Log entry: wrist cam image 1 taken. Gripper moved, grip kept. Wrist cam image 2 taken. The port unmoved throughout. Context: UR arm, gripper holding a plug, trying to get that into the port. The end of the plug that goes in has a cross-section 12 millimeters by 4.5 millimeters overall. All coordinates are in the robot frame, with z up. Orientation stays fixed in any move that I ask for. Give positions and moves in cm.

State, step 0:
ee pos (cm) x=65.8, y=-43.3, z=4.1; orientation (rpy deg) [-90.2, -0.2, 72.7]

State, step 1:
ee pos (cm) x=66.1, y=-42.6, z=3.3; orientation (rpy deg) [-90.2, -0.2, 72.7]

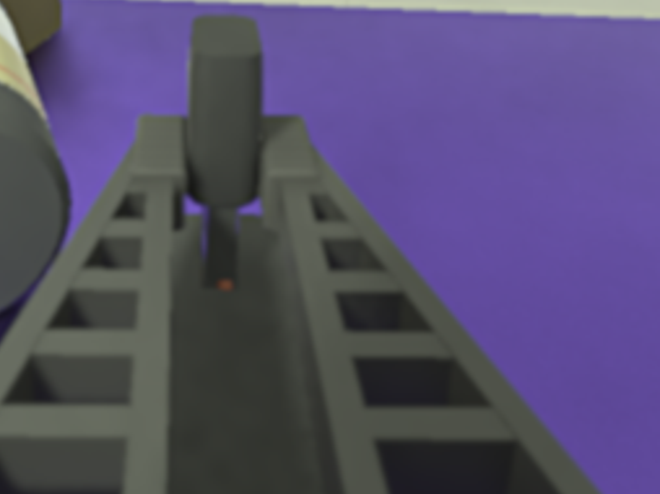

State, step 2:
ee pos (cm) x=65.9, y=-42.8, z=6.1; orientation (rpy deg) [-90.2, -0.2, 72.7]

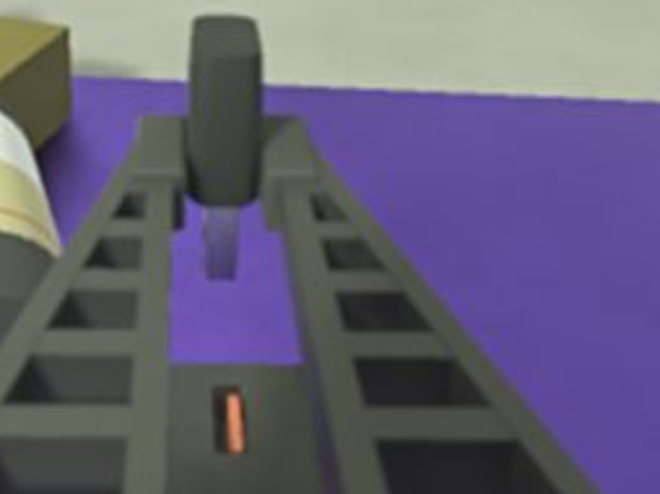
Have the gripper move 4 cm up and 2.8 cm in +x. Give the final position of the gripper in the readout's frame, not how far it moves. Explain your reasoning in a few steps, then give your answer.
Now at x=65.9, y=-42.8, z=6.1
Move by x=2.8, y=0.0, z=4.0
x: 65.9 + 2.8 = 68.7
y: -42.8 + 0.0 = -42.8
z: 6.1 + 4.0 = 10.1
=> x=68.7, y=-42.8, z=10.1

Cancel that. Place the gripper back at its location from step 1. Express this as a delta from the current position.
x=0.2, y=0.2, z=-2.8
